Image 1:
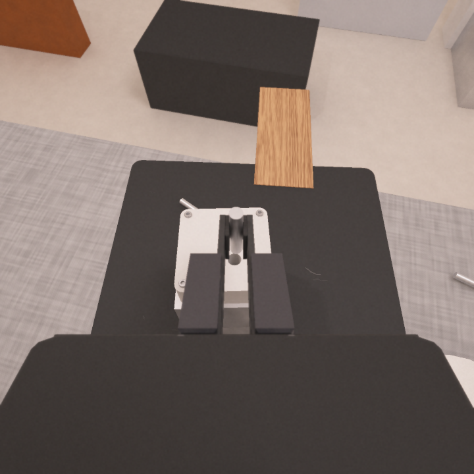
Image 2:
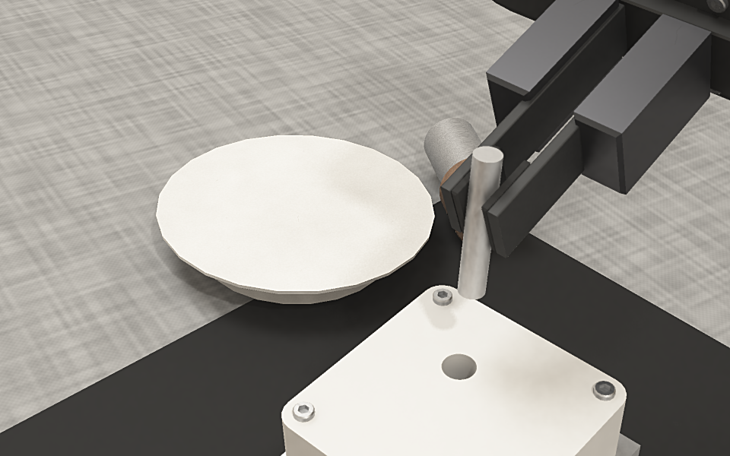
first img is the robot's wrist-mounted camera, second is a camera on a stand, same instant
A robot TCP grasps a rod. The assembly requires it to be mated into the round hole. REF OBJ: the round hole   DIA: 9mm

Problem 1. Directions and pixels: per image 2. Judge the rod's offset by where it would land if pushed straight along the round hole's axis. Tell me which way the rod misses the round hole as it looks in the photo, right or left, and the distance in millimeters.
Right, 2 millimeters

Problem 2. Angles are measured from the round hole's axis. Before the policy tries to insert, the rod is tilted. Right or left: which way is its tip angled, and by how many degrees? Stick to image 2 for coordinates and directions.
Left, 3 degrees

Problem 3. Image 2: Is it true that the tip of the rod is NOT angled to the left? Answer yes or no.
no

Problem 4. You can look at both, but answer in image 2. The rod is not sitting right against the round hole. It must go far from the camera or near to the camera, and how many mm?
Near to the camera, by 5 mm.

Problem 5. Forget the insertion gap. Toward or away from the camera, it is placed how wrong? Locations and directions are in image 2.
Too far away from the camera

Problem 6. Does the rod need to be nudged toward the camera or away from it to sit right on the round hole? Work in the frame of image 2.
Toward it

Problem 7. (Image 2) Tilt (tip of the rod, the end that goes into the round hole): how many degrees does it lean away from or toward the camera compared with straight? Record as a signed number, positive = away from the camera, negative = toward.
-4°
